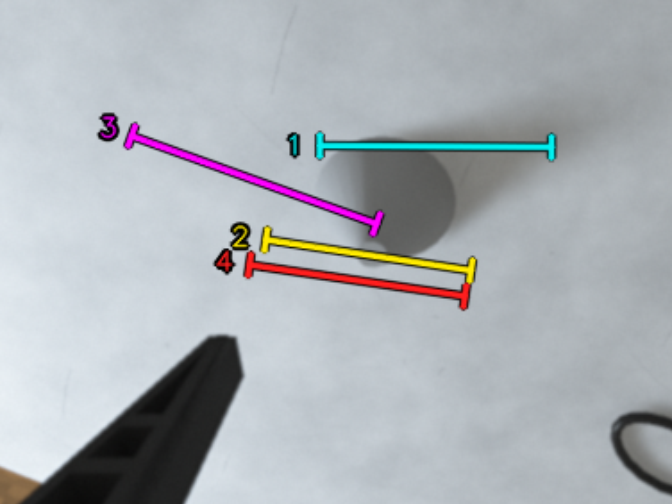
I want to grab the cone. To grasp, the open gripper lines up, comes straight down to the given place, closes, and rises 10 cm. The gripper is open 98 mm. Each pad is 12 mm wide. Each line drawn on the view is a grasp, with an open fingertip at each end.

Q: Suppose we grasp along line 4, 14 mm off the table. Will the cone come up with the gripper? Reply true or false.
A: false
